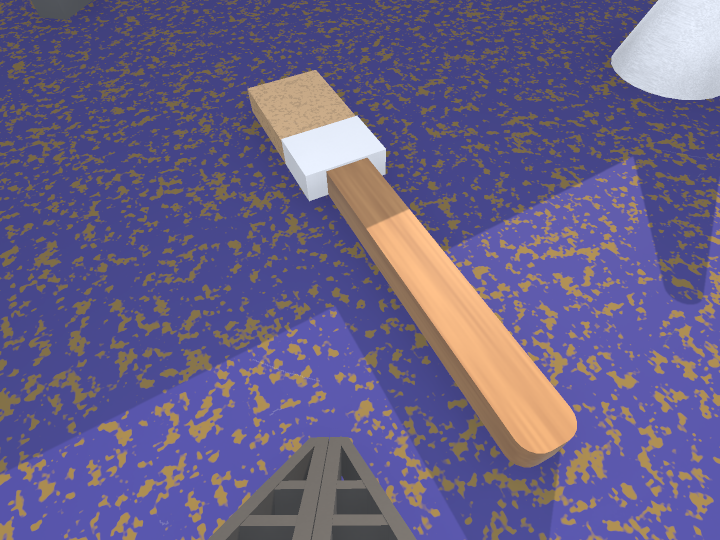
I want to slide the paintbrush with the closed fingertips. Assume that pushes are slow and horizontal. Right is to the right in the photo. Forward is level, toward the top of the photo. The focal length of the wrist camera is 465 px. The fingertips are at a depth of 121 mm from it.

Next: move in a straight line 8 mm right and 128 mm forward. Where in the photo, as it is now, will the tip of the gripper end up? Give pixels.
[360, 144]

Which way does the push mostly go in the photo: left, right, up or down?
up

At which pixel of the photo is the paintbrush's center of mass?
[358, 191]

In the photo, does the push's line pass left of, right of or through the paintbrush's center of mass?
Through it

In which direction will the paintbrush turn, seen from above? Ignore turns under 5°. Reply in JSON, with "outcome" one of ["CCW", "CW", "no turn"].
{"outcome": "no turn"}

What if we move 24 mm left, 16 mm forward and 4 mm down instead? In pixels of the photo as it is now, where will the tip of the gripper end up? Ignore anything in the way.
[250, 399]

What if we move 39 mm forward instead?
[334, 322]
